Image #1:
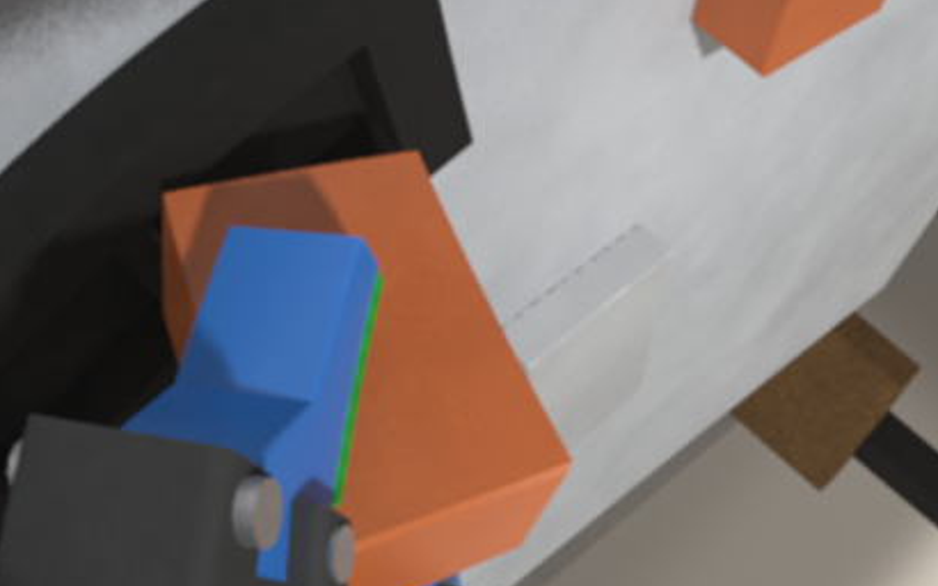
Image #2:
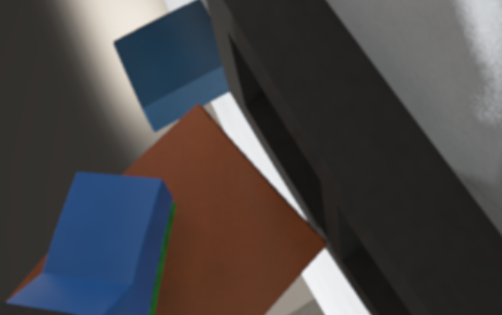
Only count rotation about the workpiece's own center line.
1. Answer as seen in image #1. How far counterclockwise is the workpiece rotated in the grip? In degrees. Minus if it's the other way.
-28
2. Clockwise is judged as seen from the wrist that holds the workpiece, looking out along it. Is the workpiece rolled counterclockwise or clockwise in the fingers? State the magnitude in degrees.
clockwise, 28°
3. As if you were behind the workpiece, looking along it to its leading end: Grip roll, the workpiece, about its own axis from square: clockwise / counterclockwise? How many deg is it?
clockwise, 28°
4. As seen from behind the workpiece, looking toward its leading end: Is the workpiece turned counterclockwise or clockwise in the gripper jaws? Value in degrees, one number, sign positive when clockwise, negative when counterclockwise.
28
